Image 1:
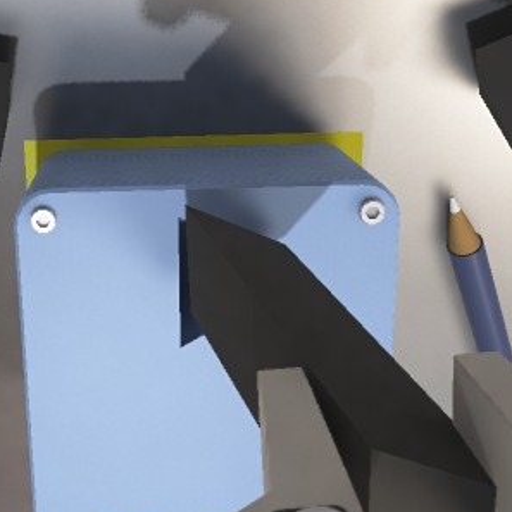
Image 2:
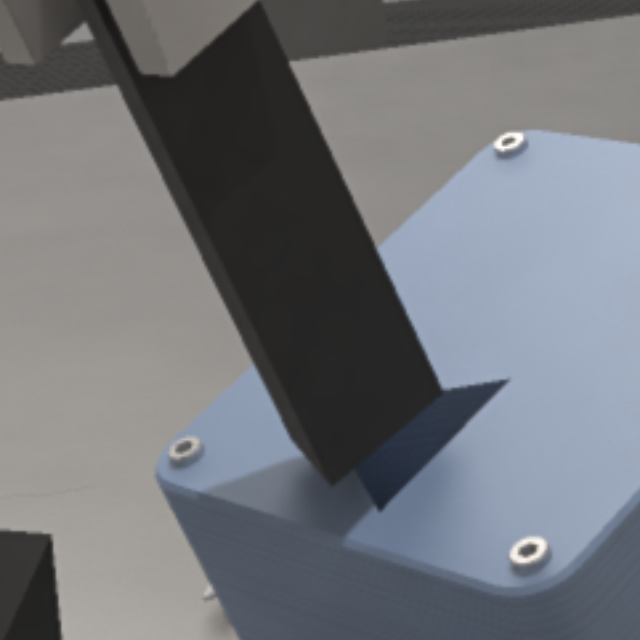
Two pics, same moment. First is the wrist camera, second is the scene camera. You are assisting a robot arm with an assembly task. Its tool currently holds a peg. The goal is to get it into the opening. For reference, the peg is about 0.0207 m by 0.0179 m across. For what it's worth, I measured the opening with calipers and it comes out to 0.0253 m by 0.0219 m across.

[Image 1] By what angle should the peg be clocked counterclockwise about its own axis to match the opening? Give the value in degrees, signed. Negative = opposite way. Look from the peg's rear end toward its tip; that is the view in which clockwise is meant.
-3
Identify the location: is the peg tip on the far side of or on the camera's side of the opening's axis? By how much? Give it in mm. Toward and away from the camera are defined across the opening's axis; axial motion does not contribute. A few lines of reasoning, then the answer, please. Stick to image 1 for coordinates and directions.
Image 1: tip at (220, 254), opening at (219, 282)
Image 2: tip at (355, 439), opening at (403, 432)
Let g be the gap along the axis, d the offset away from image 1's camera, and s the offset to the right in image 1
s ≈ 1.6 mm
In image 1 it looks -4.7 mm out along the axis: 0.34 g + 0.94 d - 0.01 s = -4.7
In image 2 it looks 1.5 mm out along the axis: 0.83 g + 0.42 d + 0.36 s = 1.5
Solving: g = 4.4 mm, d = -6.6 mm
Final answer: Camera's side, 6.6 mm
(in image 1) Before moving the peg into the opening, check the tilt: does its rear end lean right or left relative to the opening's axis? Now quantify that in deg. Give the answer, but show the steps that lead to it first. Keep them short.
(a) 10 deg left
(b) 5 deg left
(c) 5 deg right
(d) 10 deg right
Tip at (220, 254)
50 mm back along its center line: (339, 411)
If it were straight, that would be at (258, 376)
The difference has a component of 69.5 px right
At about 8.19 px/mm, that's 69.5 / 8.19 = 8.5 mm
Its rear end leans asin(8.5 / 50) = 10° that way, so its tip points left
Final answer: d
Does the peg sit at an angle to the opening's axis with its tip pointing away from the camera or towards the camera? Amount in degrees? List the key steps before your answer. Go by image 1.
Tip at (220, 254)
50 mm back along its center line: (339, 411)
If it were straight, that would be at (258, 376)
The difference has a component of 61.3 px away from the camera
At about 7.36 px/mm, that's 61.3 / 7.36 = 8.3 mm
Its rear end leans asin(8.3 / 50) = 10° that way, so its tip points towards the camera
Final answer: Towards, 10 deg
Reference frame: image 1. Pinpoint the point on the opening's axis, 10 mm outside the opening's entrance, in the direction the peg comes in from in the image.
(224, 301)
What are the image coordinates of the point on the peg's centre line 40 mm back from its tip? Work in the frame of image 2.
(210, 140)
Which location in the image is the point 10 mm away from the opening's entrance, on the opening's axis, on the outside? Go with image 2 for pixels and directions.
(374, 367)
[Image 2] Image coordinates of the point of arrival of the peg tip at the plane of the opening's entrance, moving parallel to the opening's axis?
(368, 468)
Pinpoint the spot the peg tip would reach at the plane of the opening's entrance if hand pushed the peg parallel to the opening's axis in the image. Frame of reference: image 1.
(218, 247)
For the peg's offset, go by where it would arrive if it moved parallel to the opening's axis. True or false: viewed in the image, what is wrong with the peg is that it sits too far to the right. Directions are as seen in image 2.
False
